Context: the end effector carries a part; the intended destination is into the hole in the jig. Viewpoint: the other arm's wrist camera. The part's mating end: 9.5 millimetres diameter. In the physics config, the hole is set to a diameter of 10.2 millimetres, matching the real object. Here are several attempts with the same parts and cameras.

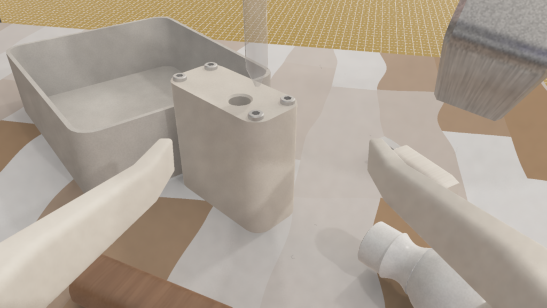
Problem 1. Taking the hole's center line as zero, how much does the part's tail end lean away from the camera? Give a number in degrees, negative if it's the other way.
-2
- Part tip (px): [257, 85]
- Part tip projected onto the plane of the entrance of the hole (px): [257, 100]

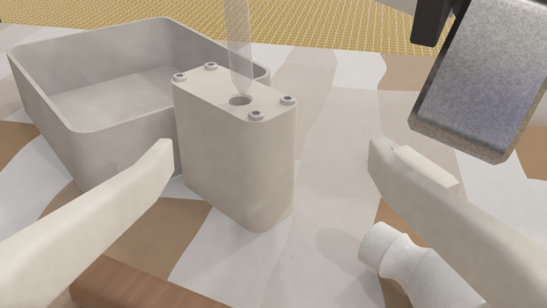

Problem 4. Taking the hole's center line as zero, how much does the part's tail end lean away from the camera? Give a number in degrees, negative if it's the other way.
-10
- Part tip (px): [243, 94]
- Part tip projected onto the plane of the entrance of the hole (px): [243, 100]
